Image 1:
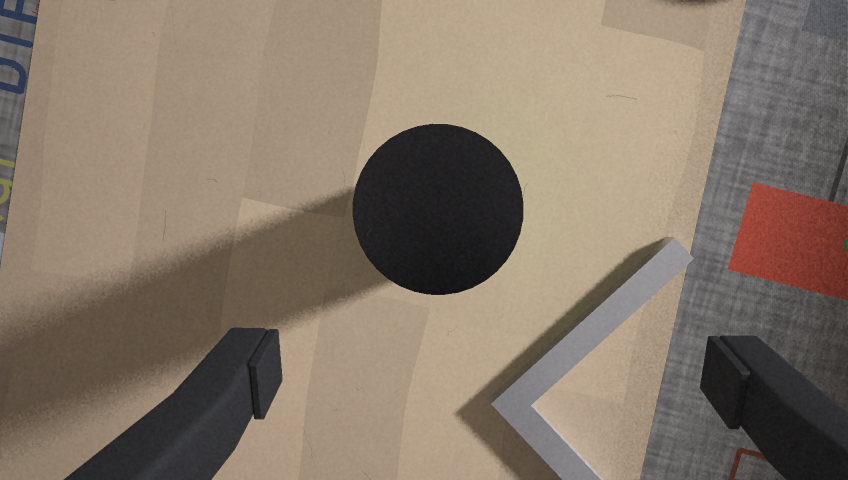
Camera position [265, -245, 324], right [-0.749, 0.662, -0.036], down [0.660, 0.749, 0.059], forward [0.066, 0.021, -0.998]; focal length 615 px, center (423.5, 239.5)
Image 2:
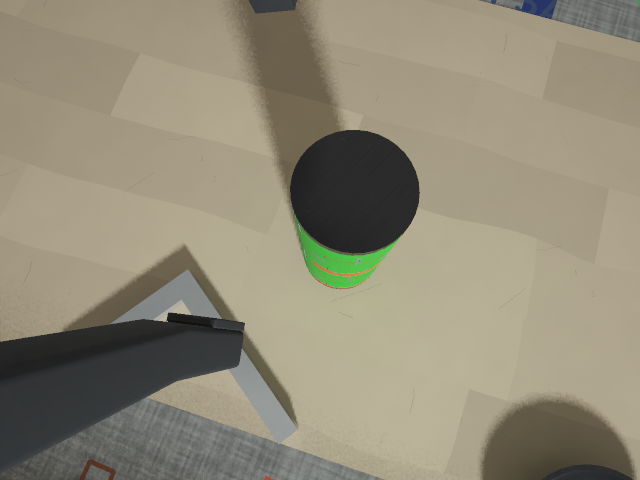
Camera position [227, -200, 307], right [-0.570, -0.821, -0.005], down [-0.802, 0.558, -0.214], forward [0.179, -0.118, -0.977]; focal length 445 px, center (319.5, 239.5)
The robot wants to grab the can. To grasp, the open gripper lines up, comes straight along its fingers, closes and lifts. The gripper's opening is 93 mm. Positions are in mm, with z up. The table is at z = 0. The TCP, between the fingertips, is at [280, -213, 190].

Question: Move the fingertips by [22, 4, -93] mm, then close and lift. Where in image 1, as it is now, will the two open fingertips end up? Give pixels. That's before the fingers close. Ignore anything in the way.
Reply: [311, 339] and [559, 343]

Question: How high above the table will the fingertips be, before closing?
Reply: 96 mm

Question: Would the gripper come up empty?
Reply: Yes
